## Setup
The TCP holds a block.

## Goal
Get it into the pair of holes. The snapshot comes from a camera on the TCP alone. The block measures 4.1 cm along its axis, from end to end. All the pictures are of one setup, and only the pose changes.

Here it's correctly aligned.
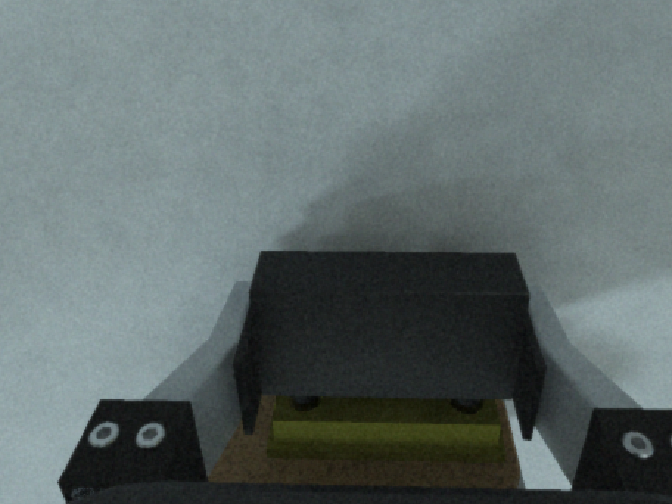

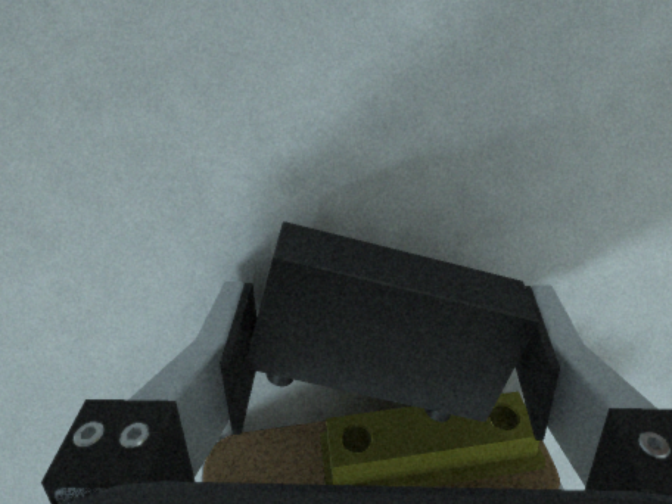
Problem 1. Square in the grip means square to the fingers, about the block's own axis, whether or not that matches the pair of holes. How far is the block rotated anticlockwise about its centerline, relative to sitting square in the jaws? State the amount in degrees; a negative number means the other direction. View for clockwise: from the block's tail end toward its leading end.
0

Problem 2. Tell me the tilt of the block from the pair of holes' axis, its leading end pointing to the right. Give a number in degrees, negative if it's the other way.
-16

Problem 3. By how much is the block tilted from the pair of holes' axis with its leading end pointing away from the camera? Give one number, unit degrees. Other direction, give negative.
-4
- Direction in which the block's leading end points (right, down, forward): [-0.27, 0.87, 0.42]

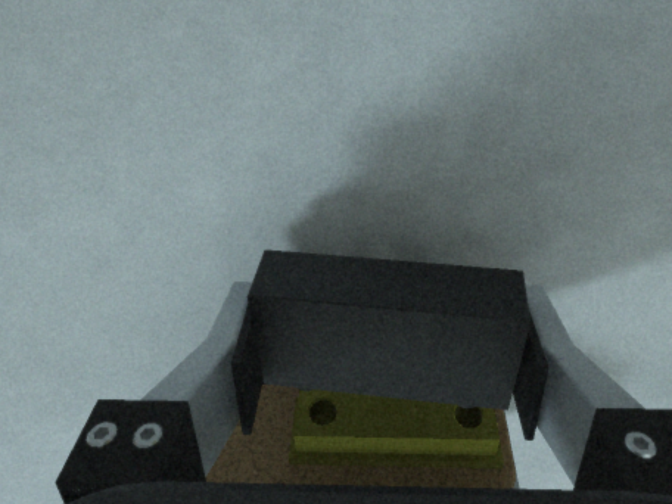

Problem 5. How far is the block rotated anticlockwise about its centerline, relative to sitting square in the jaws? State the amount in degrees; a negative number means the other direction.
-6

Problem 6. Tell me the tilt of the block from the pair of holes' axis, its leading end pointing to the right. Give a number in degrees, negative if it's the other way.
0

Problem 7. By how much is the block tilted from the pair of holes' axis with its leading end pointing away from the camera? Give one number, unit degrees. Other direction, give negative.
0
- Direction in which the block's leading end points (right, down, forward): [0.01, 0.81, 0.59]

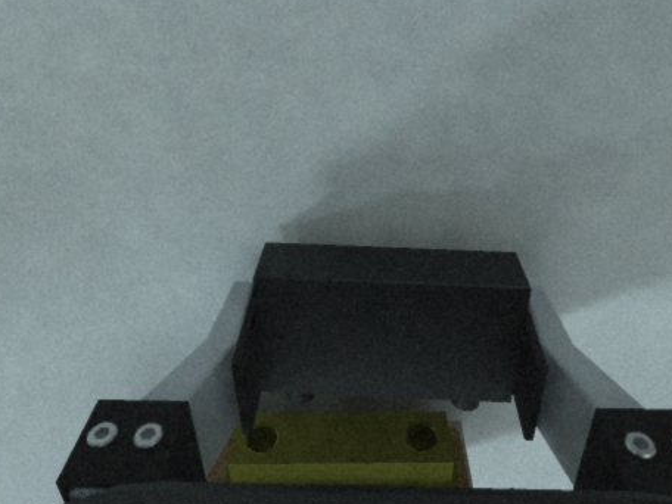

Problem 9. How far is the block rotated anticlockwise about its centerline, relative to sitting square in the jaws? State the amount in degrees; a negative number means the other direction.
0

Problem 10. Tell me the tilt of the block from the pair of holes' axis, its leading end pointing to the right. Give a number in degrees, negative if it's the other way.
-2

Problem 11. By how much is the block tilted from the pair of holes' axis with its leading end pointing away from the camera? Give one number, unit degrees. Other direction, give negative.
-5
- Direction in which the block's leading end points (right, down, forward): [-0.03, 0.92, 0.40]

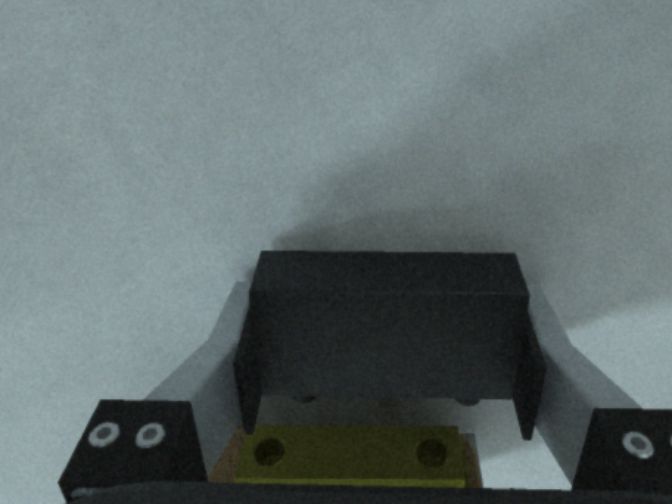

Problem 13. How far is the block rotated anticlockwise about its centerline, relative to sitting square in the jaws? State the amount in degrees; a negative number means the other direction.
0

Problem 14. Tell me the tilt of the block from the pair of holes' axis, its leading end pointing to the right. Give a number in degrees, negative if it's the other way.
-1

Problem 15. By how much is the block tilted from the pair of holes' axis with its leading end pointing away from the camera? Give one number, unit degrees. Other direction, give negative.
0
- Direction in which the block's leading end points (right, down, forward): [0.01, 0.88, 0.48]

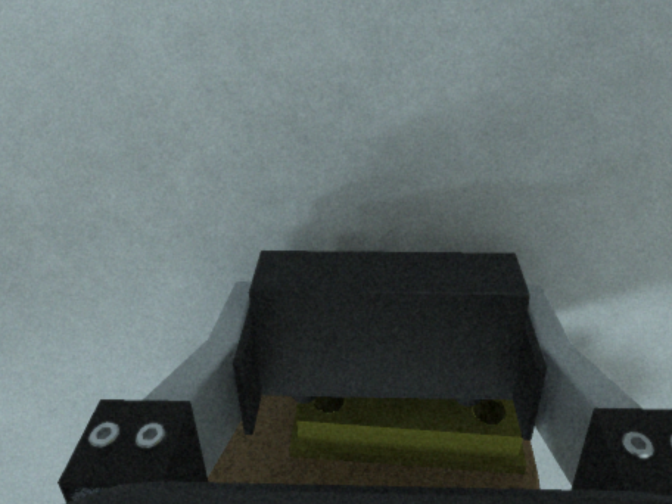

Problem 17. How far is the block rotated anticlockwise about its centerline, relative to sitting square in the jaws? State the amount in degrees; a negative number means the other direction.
0

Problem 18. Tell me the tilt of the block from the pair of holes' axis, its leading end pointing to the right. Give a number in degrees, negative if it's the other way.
2

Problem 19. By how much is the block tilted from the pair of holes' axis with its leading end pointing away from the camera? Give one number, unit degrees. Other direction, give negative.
0
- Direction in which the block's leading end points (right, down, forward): [0.01, 0.88, 0.48]

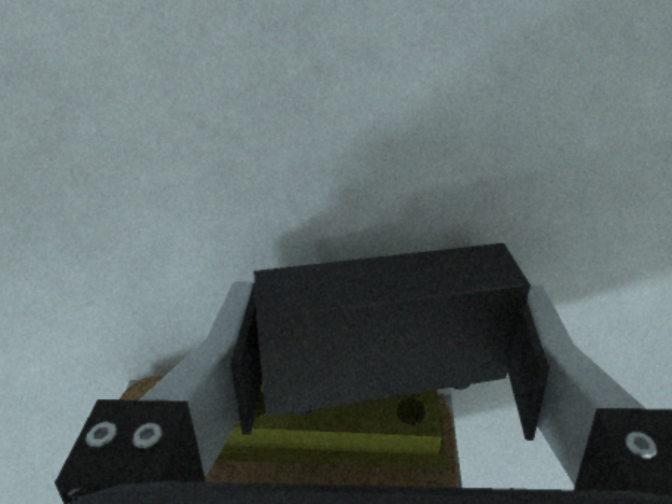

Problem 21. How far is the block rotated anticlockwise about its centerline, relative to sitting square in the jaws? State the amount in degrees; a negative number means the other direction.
13

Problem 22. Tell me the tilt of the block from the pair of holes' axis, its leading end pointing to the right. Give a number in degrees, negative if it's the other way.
0

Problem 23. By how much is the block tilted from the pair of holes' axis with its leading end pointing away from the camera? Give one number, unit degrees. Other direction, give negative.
0
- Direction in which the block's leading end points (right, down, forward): [-0.03, 0.84, 0.54]

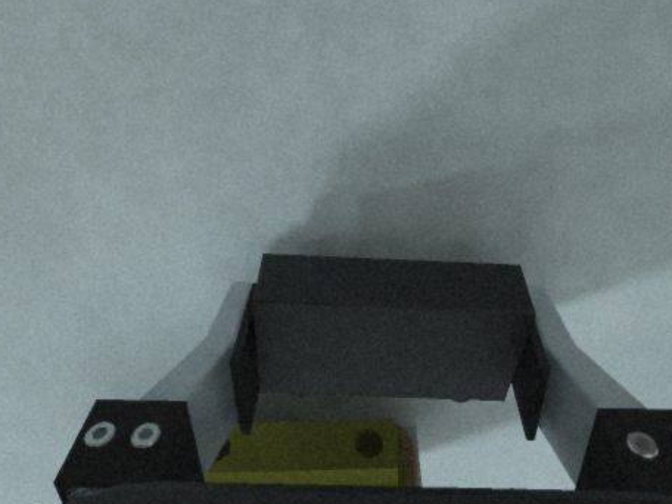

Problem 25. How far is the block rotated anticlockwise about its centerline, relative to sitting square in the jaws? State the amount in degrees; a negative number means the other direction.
1

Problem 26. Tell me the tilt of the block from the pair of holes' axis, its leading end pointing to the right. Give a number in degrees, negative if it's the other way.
-4

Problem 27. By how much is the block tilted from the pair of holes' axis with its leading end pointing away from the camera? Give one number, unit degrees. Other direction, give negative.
8
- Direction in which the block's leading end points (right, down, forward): [-0.06, 0.81, 0.58]
